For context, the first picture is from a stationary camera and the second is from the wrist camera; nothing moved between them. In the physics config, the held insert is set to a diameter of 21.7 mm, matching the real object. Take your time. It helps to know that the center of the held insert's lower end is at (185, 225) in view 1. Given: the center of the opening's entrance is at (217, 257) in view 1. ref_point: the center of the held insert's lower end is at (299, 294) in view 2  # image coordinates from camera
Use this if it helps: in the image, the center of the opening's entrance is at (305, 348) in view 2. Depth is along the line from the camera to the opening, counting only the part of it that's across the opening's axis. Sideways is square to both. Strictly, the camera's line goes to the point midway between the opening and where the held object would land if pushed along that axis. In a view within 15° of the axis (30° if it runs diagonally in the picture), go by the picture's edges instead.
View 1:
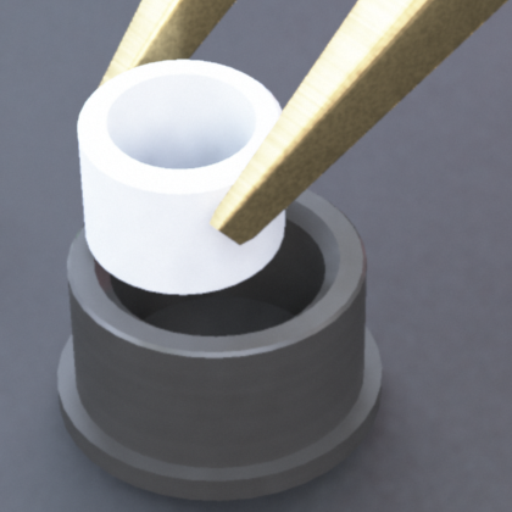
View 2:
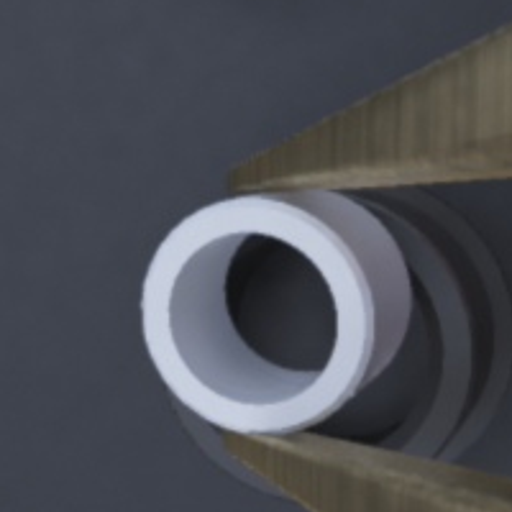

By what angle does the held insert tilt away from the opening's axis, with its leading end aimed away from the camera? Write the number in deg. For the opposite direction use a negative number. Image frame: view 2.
-4

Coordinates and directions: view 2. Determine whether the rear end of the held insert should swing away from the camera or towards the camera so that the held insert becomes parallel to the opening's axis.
towards

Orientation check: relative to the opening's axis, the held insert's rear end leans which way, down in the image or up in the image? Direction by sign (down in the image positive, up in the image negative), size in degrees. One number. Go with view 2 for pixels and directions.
3

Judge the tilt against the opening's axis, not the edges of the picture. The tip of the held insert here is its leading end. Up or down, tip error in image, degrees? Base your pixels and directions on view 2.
Up 3°
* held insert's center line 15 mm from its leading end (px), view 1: (181, 120)
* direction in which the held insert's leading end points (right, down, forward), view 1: [-0.06, 0.72, 0.69]
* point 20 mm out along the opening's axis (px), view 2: (248, 376)
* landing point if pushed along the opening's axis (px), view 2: (302, 293)
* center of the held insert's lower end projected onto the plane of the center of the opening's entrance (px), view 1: (185, 233)
